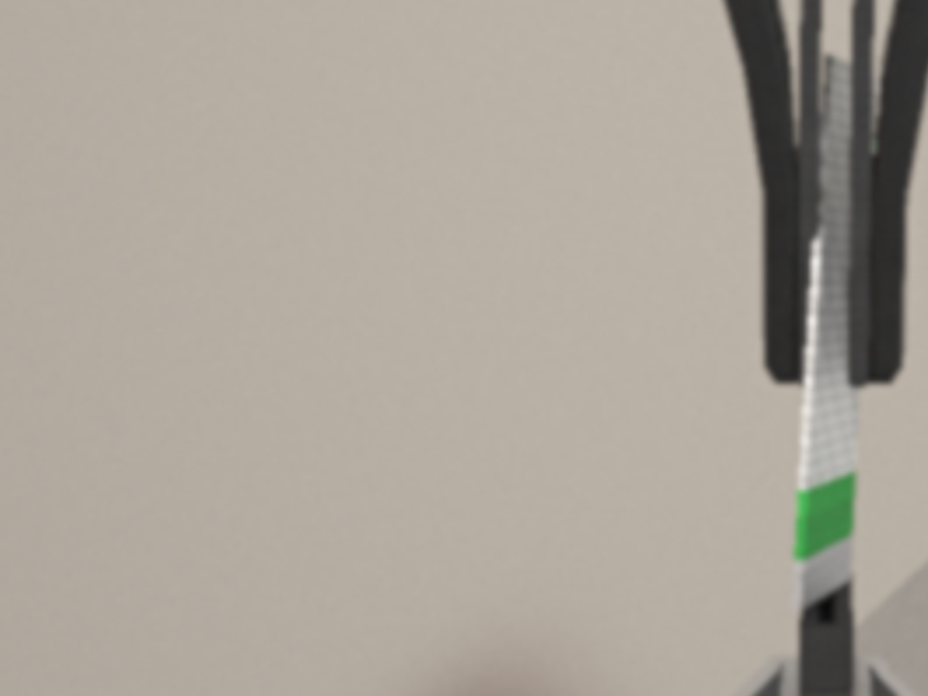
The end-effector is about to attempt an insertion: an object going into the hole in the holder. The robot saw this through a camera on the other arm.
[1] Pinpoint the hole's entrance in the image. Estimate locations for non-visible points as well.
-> (826, 595)

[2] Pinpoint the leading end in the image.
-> (822, 593)

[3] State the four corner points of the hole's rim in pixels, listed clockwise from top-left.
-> (819, 571), (834, 571), (835, 622), (818, 622)

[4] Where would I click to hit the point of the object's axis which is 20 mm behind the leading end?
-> (835, 366)

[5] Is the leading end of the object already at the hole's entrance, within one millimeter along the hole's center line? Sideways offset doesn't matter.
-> Yes

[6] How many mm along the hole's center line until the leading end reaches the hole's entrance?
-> 1 mm

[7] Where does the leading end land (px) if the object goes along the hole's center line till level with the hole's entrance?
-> (821, 602)

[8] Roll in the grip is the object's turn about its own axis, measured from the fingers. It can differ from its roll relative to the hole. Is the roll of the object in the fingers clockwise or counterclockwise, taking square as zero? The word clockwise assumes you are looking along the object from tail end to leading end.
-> Clockwise

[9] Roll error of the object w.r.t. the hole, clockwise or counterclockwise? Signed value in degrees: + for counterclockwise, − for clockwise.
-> -19

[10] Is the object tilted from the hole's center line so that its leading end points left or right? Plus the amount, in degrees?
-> 3° left

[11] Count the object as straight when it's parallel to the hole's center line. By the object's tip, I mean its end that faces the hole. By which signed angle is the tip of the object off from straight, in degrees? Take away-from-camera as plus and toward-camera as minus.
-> -5°
